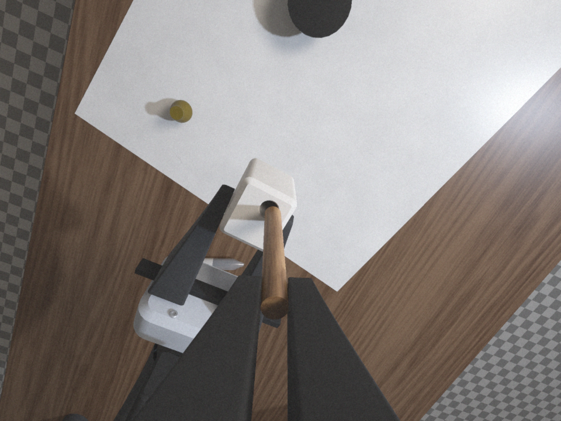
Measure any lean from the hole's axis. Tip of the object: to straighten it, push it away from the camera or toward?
Toward
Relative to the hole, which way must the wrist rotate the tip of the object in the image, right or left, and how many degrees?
Right, 2 degrees
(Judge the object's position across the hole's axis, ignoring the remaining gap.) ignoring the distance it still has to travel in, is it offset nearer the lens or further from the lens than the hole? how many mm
further from the lens, 1.9 mm
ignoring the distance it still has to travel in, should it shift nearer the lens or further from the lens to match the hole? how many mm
nearer the lens, 1.9 mm
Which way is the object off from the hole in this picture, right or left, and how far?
Right, 1.9 mm
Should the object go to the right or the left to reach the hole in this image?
The left
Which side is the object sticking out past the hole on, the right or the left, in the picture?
right
